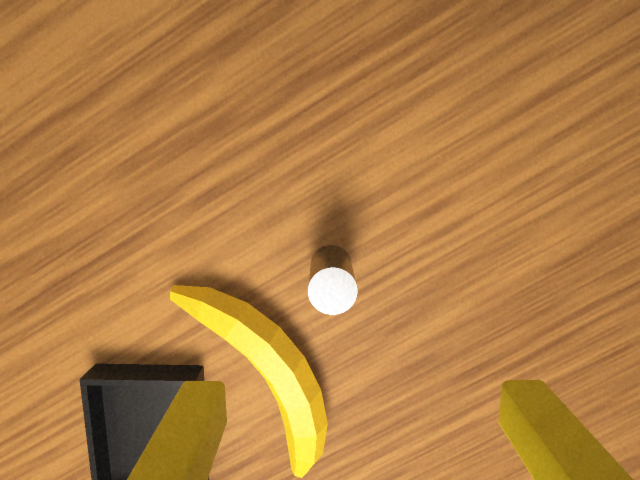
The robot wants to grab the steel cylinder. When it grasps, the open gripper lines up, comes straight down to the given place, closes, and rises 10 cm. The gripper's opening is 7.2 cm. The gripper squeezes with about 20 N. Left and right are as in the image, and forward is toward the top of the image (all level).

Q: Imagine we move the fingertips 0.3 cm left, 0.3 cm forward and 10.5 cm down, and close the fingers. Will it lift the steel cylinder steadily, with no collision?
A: No.

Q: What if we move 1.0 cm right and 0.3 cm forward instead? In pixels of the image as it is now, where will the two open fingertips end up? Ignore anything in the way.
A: (264, 395) and (540, 394)

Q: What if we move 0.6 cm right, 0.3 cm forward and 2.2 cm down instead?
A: (260, 354) and (492, 354)

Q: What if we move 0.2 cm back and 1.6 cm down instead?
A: (237, 379) and (478, 378)

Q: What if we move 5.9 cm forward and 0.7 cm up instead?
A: (205, 179) and (538, 177)
